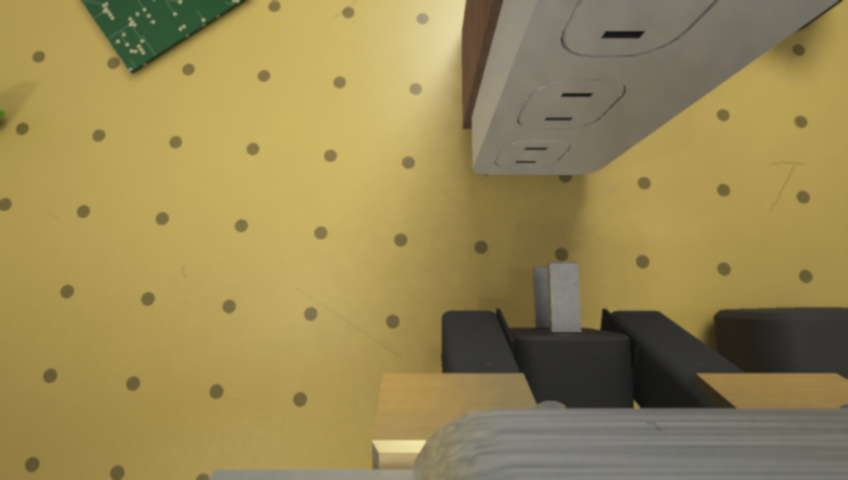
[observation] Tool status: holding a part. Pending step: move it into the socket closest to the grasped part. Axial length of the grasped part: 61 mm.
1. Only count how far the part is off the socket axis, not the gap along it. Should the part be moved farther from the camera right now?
No

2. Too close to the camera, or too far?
Too far.

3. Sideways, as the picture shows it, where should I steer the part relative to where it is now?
Further right

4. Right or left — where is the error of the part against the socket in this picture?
Left
